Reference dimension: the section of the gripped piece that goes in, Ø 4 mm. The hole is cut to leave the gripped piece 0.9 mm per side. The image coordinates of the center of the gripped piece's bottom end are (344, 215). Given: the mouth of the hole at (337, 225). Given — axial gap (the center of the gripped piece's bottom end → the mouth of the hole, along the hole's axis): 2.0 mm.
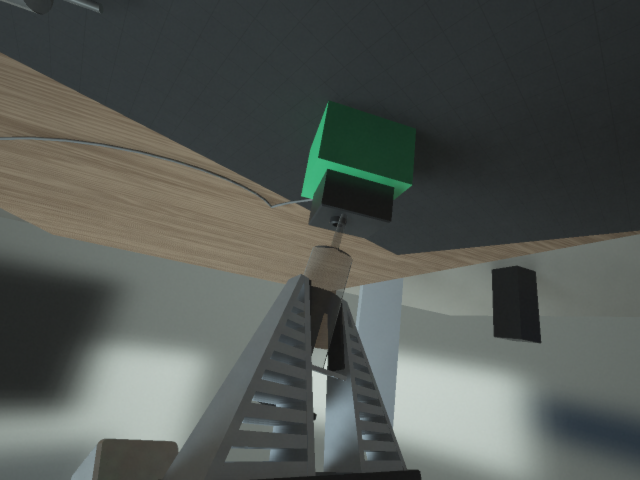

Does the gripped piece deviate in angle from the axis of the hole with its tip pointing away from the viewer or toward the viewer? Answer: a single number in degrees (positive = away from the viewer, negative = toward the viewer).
8

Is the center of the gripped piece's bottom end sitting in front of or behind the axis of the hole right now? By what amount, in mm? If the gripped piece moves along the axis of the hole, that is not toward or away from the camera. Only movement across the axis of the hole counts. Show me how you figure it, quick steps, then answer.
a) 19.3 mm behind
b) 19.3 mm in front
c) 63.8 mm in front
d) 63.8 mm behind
Tip at (344, 215), hole at (337, 225)
Gap along the axis ≈ 2.0 mm
Pushed straight in, it lands at (344, 211)
Its miss has a component of 14.3 px toward the viewer
Scale that way ≈ 0.74 px/mm
Offset = 14.3 / 0.74 = 19.3 mm
So: b

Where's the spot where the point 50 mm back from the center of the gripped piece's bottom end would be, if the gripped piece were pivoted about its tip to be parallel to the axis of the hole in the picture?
(329, 320)

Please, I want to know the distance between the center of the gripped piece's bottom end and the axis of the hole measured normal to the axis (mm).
19.5 mm
